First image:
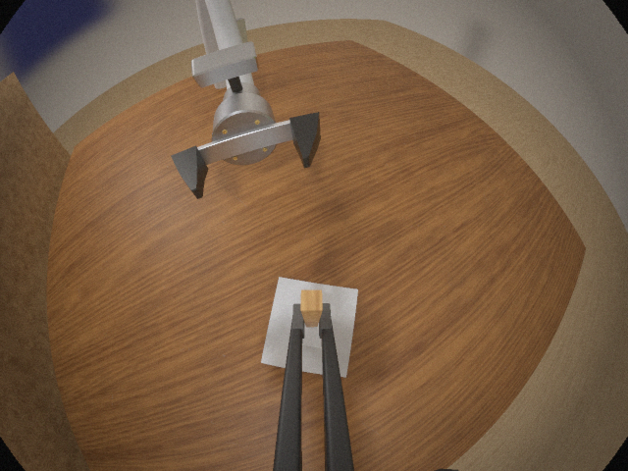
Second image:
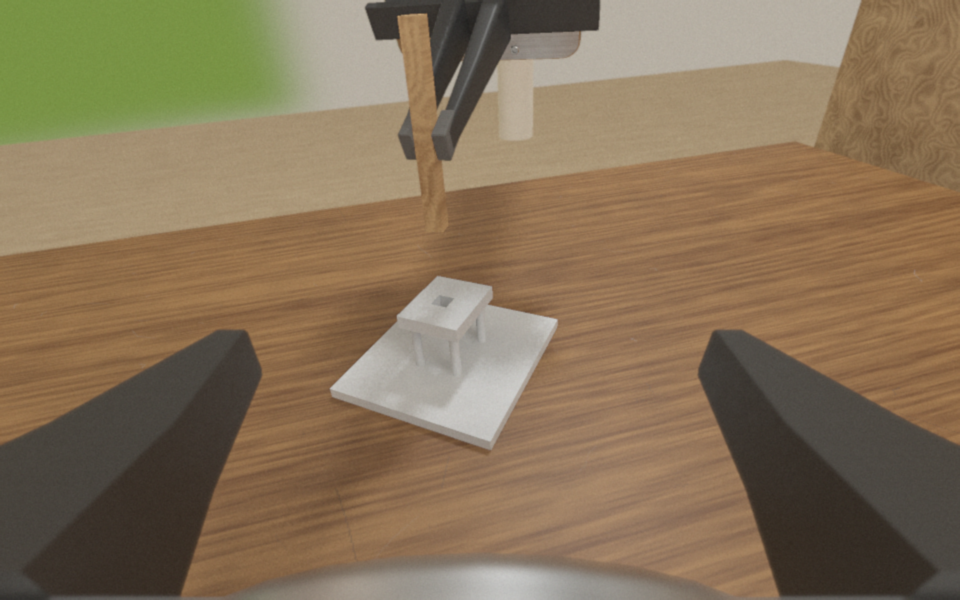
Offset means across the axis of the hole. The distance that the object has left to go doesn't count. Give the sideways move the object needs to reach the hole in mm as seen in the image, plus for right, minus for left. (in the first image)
+0.9 mm

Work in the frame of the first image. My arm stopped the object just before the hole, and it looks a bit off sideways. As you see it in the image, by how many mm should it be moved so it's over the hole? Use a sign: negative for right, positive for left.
-0.9 mm

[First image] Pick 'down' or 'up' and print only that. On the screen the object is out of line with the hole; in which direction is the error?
down

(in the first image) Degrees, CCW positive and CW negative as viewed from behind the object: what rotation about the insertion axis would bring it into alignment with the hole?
-10.0°

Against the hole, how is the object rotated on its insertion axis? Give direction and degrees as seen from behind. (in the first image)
Anticlockwise 10.0°
